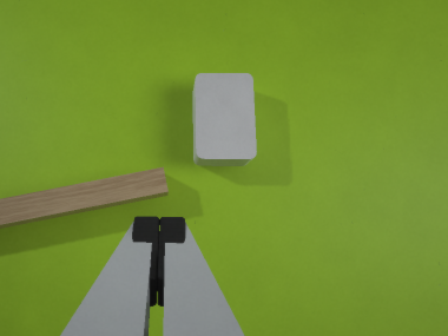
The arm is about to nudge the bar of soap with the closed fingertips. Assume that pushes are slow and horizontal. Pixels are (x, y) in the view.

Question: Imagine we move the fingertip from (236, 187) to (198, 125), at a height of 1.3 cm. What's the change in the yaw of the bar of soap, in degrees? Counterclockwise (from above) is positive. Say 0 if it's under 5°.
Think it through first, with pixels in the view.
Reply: In the view, it goes mostly up.
The center of mass is at (222, 120).
The push's line passes left of the center of mass.
Pushing up, left of the center of mass, turns it clockwise.
Answer: -22
